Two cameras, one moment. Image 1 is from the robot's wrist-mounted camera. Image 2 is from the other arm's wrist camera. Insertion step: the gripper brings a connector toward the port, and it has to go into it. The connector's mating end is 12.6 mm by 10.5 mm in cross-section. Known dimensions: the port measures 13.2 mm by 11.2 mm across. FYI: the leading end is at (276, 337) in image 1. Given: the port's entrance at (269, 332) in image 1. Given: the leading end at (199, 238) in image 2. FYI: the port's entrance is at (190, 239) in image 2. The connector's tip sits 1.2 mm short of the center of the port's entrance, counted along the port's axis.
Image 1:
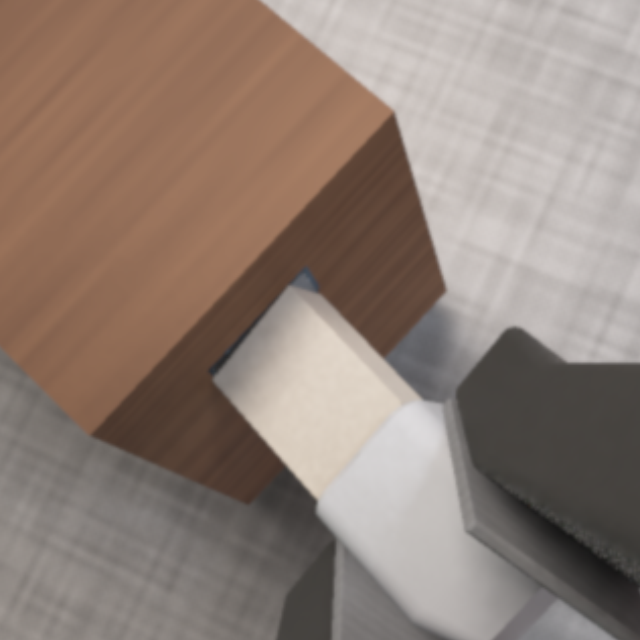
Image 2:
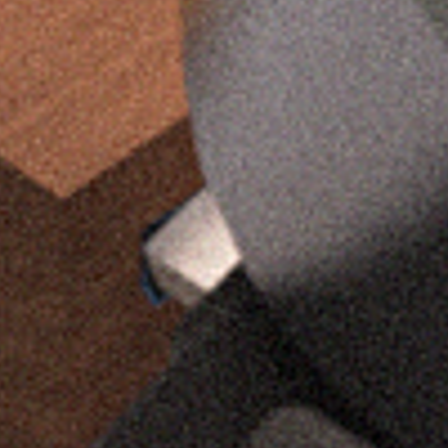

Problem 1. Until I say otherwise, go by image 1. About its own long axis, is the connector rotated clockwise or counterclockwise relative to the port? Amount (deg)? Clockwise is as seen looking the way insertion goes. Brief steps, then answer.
Across its leading end, its midline runs from (239, 382) to (314, 291)
Matched to the port, that would run from (231, 379) to (321, 296)
So it's rolled about 17° counterclockwise
=> Counterclockwise, 17°
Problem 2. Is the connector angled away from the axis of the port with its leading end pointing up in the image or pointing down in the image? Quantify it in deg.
Up, 4°
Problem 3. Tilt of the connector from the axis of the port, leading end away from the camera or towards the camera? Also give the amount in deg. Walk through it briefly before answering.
If it were straight, the connector would be seen about 72° from end-on
It's seen about 63° from end-on
Its rear end leans 72 - 63 = 9° towards the camera, so its leading end points away from the camera
=> Away, 9°
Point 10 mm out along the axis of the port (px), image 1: (338, 395)
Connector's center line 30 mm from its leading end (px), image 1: (471, 548)
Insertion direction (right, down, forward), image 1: [-0.72, -0.65, 0.24]
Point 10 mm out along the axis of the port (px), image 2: (263, 288)
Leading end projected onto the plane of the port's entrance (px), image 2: (190, 232)
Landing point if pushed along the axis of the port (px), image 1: (268, 330)
